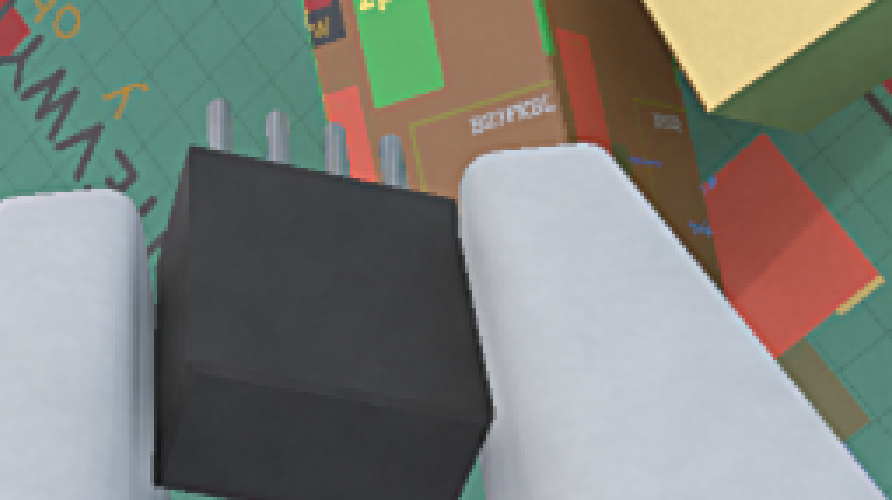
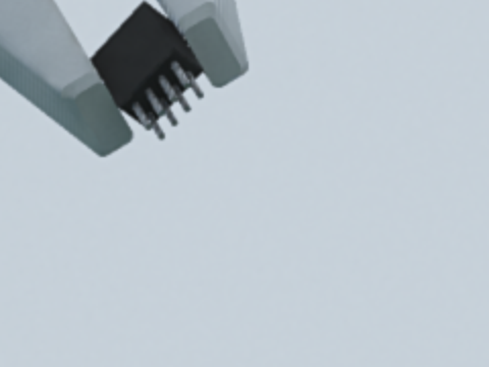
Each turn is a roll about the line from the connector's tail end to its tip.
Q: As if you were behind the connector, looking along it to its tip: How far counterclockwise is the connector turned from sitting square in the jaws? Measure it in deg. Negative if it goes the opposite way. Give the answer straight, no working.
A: -20
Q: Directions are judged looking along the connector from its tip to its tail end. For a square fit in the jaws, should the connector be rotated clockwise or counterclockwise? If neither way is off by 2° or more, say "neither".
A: Clockwise
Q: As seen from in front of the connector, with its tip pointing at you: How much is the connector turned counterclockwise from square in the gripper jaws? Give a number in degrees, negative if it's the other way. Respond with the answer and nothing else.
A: 20
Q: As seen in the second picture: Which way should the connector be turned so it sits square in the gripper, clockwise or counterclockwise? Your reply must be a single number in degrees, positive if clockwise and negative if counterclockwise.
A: 20
